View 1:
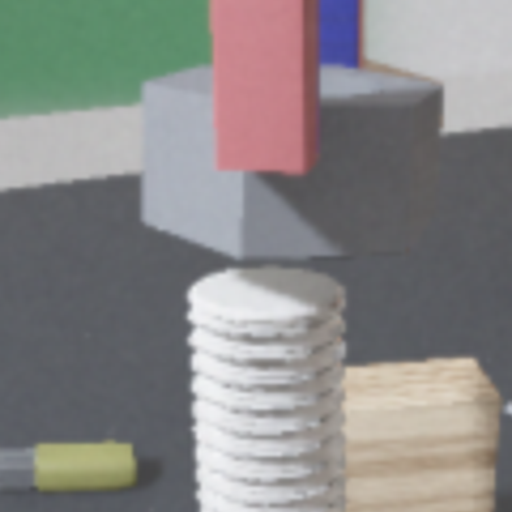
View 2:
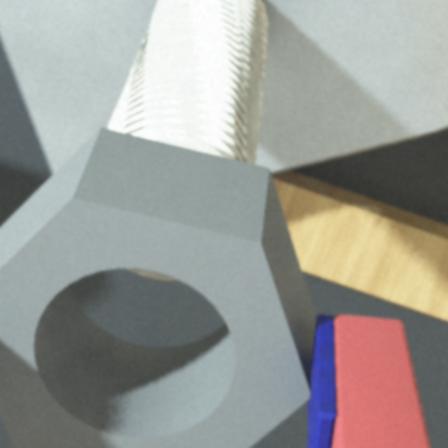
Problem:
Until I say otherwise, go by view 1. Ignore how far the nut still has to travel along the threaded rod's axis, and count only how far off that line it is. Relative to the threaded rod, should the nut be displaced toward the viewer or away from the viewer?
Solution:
Away from the viewer
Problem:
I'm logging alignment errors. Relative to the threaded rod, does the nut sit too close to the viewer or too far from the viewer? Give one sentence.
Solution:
It sits too close to the viewer.
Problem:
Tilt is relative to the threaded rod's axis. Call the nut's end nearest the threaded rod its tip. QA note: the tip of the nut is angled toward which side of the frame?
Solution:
Left
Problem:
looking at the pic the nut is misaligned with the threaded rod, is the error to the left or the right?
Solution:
to the right
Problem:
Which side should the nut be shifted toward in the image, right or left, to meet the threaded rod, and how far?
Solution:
Left, 4.2 mm
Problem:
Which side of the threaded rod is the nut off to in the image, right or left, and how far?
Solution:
Right, 4.2 mm
